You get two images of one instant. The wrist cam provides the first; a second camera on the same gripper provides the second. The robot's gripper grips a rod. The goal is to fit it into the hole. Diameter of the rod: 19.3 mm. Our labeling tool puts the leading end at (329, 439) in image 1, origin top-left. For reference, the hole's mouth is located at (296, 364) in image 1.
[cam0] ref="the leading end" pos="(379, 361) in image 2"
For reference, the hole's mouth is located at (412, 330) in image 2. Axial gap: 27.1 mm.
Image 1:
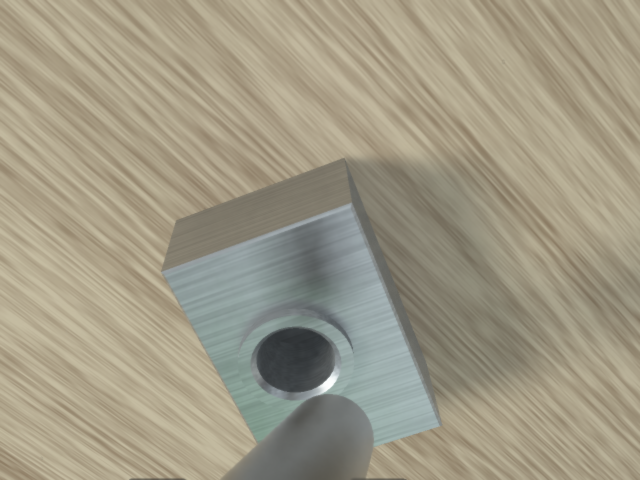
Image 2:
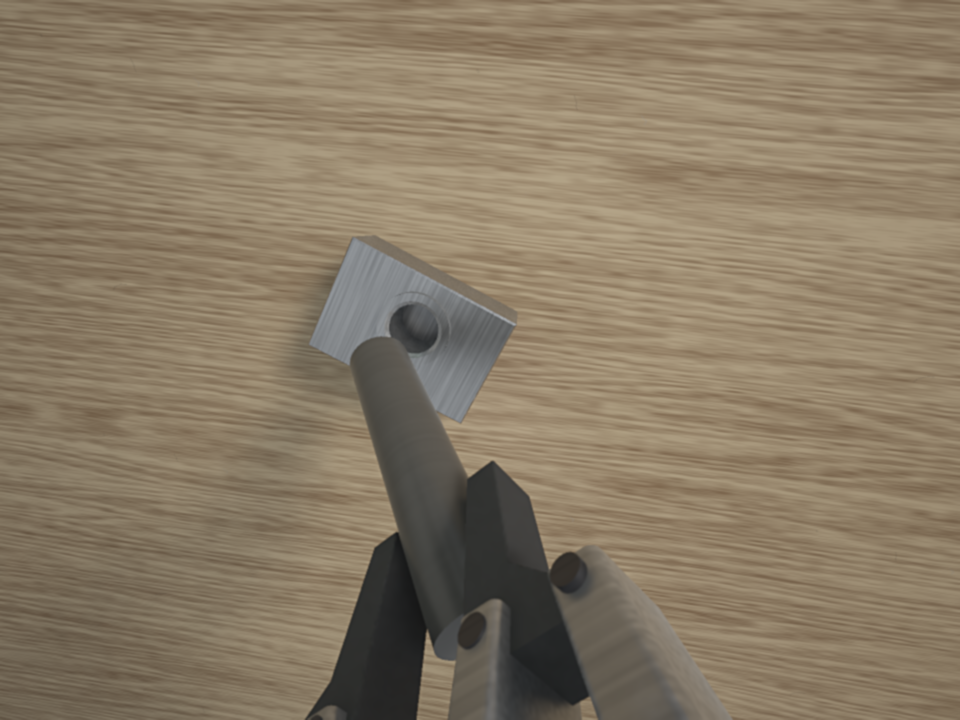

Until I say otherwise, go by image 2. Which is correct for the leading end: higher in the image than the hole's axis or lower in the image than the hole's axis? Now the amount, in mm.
lower, 5 mm
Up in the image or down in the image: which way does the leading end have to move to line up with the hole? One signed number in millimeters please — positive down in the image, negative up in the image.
-5
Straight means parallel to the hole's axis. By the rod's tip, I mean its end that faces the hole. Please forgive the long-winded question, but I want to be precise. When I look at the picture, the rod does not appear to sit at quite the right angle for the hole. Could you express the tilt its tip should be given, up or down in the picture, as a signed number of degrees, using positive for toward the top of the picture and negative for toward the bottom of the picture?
-18°
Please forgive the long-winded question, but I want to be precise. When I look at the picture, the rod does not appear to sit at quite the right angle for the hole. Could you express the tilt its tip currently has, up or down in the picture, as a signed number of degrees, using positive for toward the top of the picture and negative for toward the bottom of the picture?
+18°
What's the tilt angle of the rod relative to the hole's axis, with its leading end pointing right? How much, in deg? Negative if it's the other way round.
-27
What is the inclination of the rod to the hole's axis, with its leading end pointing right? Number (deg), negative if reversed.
-27
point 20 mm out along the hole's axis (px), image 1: (296, 418)
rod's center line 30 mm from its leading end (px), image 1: (312, 468)
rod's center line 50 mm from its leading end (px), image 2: (421, 469)
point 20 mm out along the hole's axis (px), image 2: (399, 342)
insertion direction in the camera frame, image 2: [0.09, -0.28, 0.96]
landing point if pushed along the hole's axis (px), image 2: (400, 341)
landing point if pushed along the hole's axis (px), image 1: (324, 363)
